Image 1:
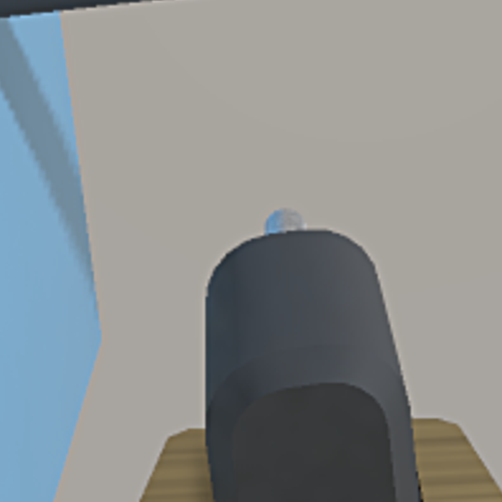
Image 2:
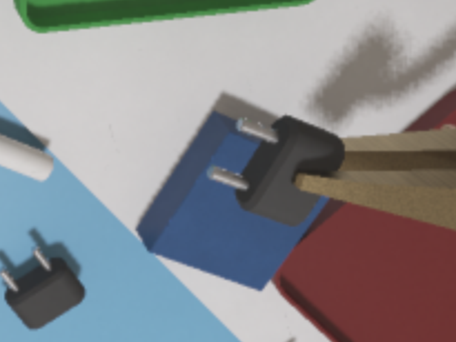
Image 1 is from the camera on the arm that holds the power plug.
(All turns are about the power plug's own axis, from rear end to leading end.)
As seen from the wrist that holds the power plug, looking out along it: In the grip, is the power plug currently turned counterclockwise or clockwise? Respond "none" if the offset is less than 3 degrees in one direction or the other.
counterclockwise
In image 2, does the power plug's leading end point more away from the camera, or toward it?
toward
